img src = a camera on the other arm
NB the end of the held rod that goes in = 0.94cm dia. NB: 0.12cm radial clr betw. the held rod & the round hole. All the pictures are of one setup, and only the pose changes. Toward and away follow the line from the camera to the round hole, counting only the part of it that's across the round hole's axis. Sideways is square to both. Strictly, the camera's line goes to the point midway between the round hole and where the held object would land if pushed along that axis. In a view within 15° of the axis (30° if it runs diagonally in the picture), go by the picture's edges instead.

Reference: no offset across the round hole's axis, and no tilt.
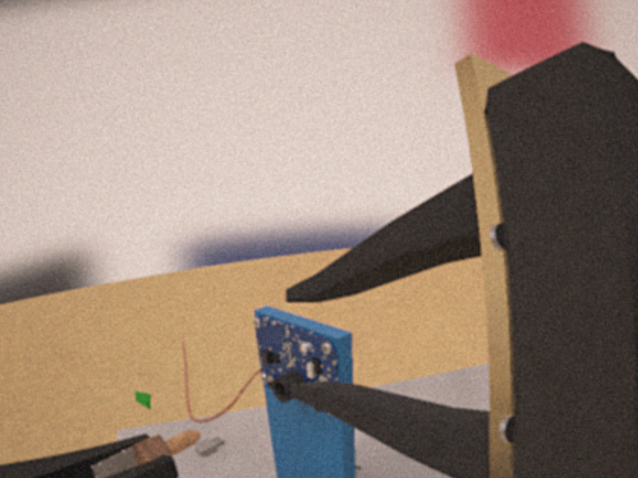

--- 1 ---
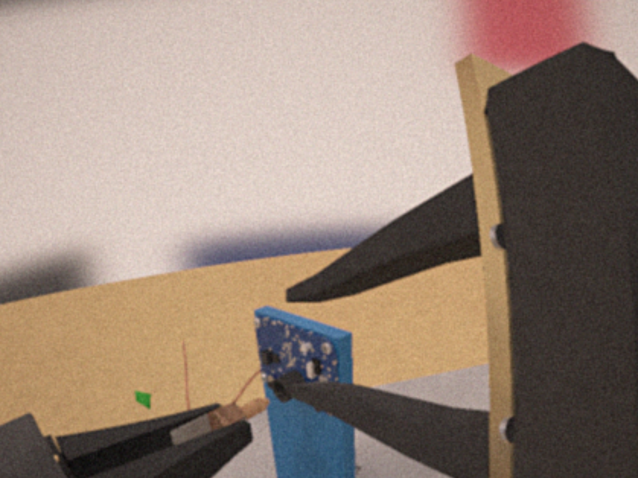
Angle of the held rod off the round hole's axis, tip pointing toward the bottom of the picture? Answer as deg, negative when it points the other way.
-1
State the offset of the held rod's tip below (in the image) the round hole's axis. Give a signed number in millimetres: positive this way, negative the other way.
1.6
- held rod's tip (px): [267, 400]
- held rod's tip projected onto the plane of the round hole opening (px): [280, 393]

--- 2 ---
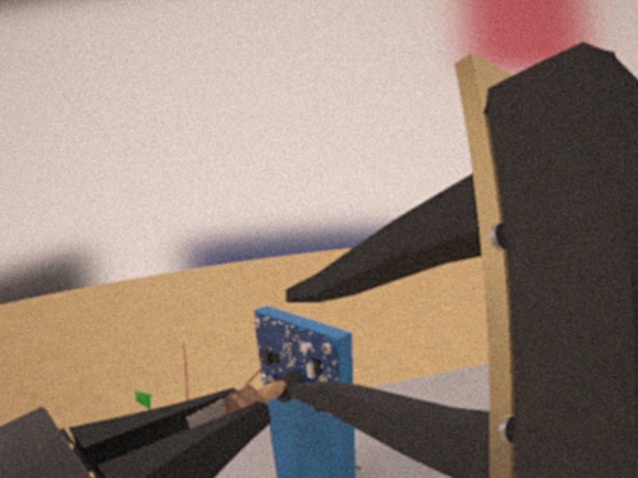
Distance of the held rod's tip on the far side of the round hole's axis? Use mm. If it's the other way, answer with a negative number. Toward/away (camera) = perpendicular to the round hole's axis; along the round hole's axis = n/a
-9.6
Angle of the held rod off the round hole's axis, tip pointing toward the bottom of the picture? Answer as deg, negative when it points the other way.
-1
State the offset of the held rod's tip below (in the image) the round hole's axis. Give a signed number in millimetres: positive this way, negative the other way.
-2.8
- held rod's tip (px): [283, 384]
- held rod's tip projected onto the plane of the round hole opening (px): [285, 383]

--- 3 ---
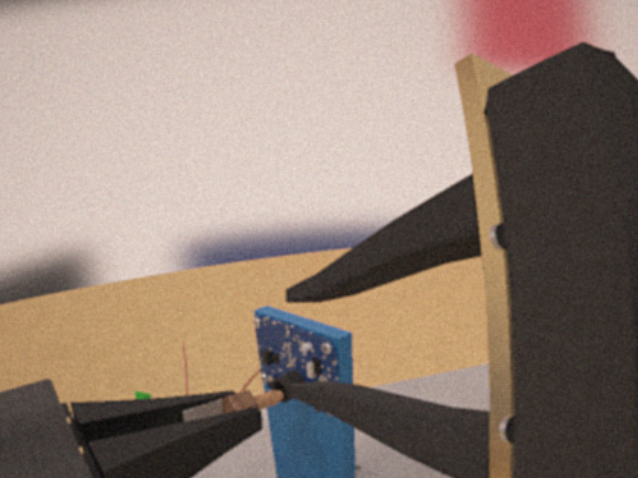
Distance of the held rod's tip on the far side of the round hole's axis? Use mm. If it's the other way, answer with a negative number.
-0.4
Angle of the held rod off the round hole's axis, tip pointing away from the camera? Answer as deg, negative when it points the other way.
-1
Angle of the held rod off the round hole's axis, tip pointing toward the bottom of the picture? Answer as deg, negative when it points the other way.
7
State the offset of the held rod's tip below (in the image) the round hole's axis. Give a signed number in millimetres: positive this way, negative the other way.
2.6
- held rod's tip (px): [281, 394]
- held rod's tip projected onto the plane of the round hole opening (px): [282, 394]

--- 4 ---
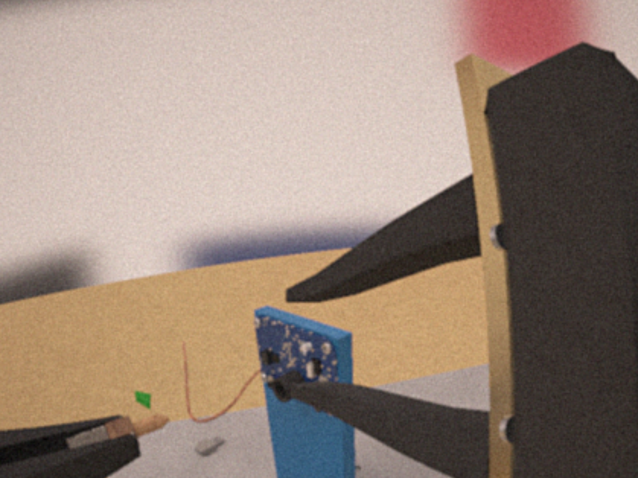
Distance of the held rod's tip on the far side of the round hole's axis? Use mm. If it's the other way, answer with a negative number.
24.2
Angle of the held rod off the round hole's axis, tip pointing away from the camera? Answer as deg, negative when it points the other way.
-6
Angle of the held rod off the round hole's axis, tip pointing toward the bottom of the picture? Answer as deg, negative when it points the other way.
5
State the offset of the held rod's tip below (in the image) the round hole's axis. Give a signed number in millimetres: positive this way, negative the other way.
-16.4
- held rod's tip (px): [168, 417]
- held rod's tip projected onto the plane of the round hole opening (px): [252, 377]

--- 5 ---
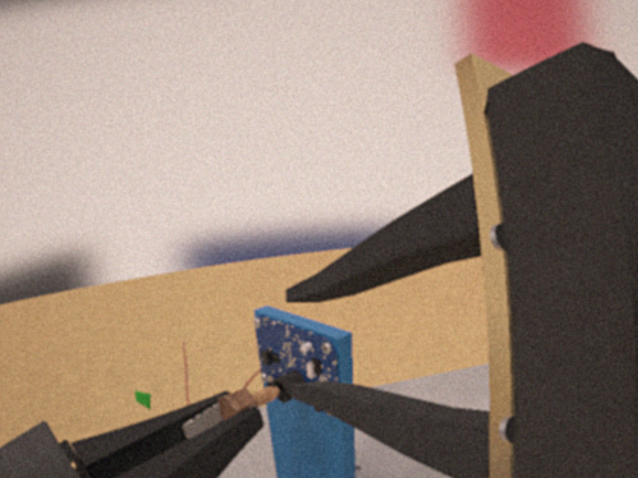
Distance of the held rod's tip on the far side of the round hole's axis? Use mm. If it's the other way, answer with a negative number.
-0.9
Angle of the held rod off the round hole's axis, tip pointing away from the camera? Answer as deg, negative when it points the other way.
2
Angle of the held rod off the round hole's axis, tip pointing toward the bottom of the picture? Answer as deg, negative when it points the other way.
2
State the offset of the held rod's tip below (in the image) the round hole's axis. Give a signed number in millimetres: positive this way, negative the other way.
-1.2
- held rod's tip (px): [277, 390]
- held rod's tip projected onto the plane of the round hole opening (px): [279, 389]

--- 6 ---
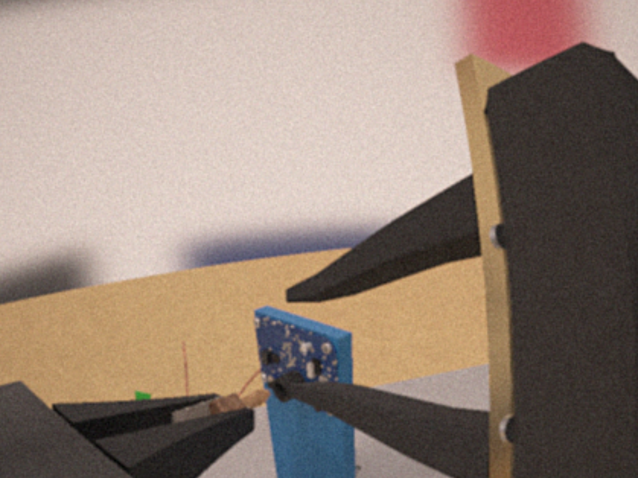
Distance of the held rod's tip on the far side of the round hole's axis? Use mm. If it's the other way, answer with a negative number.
1.1
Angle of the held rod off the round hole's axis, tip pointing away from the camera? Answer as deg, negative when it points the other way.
0
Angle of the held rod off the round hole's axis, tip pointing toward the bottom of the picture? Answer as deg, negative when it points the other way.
0
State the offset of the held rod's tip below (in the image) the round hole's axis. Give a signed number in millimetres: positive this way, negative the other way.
-2.5
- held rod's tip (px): [268, 392]
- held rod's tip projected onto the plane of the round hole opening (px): [277, 388]

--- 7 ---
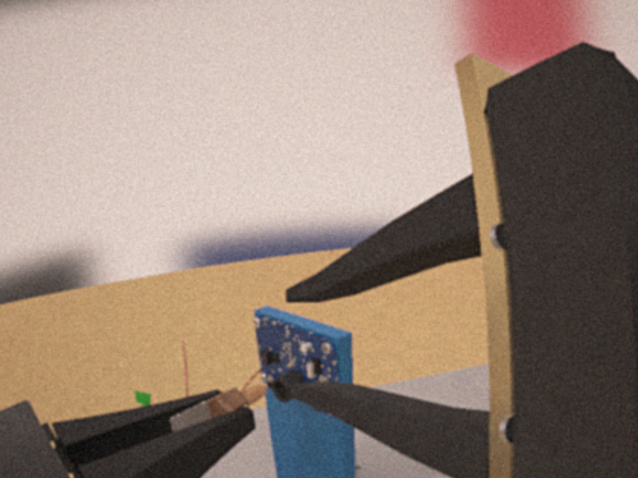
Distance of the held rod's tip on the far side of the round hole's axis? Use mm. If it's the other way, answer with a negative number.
-4.6
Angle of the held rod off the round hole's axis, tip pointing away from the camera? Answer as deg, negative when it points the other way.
6
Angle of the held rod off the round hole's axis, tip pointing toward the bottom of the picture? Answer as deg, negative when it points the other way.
-4
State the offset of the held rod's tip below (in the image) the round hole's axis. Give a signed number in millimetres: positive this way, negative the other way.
-6.7
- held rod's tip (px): [265, 386]
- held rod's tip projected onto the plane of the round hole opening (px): [278, 380]
